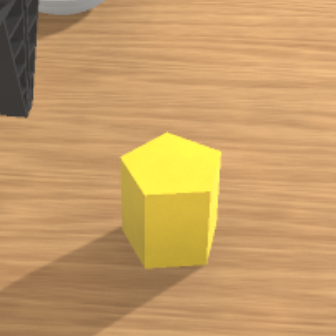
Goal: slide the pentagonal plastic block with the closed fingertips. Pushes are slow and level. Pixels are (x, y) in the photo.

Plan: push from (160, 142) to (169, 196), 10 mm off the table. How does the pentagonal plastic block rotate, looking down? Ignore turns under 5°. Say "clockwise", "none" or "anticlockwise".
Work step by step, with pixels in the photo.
In the photo, it goes mostly down.
The center of mass is at (171, 202). Projected to the push's height, it's at (171, 222).
The push's line passes through the center of mass.
Pushing down, through the center of mass, slides it with almost no turn.
Answer: none
